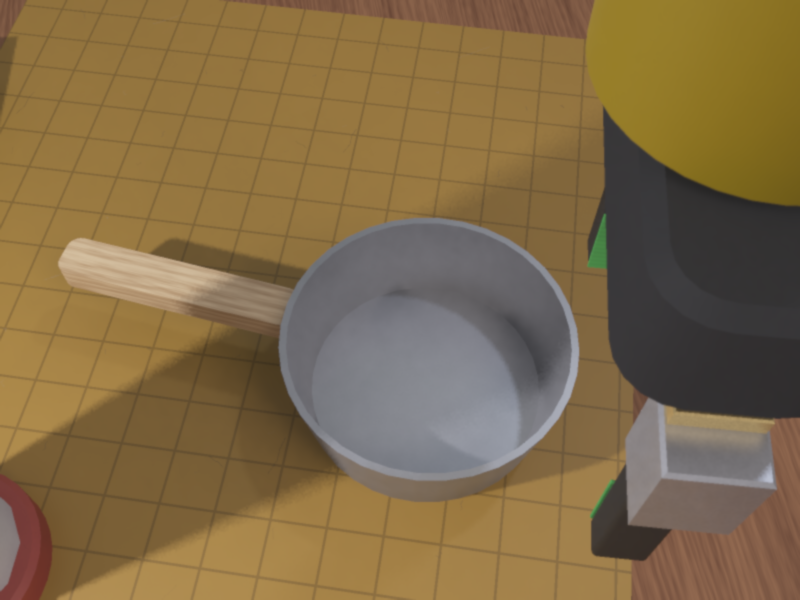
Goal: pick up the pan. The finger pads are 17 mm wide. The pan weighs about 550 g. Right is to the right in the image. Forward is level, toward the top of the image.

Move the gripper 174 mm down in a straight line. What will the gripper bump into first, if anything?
The pan
